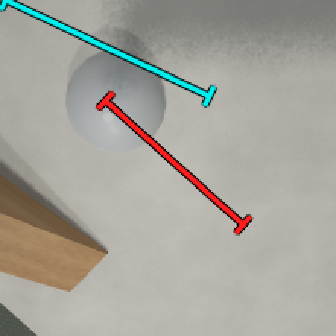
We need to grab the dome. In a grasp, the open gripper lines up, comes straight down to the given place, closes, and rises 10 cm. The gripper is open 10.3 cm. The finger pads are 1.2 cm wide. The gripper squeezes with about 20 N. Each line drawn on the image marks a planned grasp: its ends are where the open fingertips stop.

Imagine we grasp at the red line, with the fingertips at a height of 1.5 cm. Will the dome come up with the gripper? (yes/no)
no
